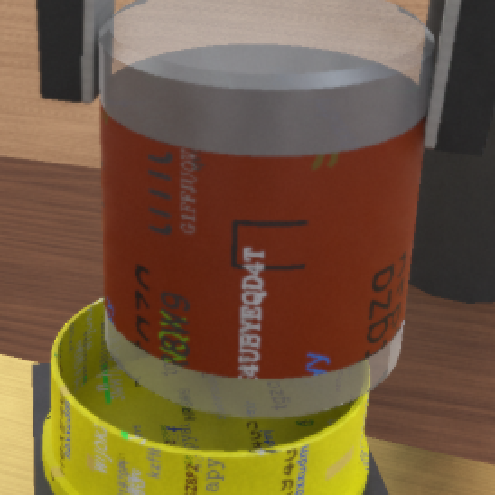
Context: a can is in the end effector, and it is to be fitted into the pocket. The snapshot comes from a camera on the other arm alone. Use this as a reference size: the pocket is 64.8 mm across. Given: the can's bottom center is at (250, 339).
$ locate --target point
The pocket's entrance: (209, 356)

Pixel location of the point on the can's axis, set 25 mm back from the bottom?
(255, 234)
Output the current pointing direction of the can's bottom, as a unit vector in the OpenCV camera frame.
[0.01, 0.89, 0.46]
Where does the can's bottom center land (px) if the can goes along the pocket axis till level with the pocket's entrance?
(249, 348)
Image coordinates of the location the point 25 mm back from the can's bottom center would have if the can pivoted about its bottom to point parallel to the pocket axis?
(259, 235)
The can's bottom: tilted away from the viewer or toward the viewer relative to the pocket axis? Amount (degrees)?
1° toward
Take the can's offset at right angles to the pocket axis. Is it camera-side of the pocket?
No.
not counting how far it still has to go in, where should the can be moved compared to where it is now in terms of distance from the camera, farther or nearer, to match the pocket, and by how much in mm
nearer, 4.6 mm
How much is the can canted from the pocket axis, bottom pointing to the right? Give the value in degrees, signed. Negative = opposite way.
2
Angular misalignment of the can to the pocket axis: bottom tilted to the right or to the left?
right
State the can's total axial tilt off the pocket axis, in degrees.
2
